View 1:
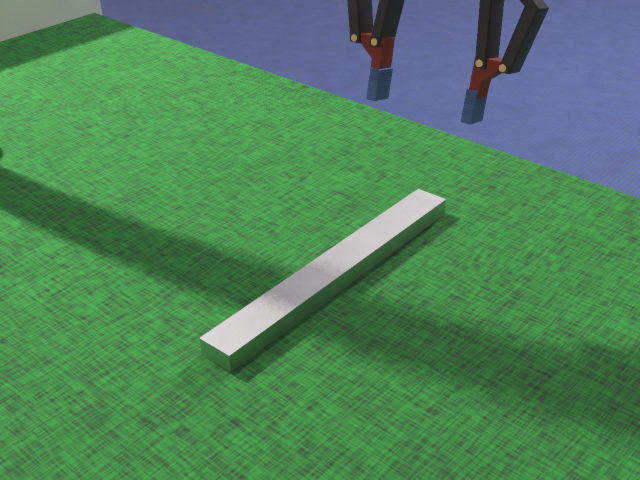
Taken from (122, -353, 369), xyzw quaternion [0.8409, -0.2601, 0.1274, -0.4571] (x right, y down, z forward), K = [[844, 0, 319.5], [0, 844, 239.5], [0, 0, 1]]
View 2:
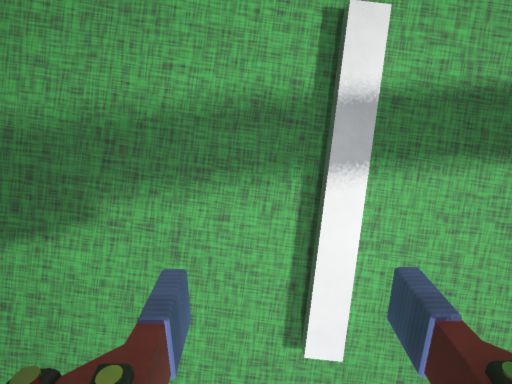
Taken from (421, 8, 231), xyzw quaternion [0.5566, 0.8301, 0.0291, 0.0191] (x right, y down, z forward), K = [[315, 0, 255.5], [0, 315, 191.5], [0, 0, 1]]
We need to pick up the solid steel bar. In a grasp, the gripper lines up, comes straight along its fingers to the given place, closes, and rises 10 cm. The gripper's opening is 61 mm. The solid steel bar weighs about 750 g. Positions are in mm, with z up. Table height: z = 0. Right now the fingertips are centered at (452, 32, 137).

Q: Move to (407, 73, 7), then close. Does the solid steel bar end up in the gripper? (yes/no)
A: yes

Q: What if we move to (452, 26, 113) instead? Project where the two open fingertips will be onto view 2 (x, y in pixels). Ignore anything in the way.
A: (188, 264) and (349, 263)

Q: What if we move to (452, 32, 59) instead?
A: (219, 239) and (329, 238)
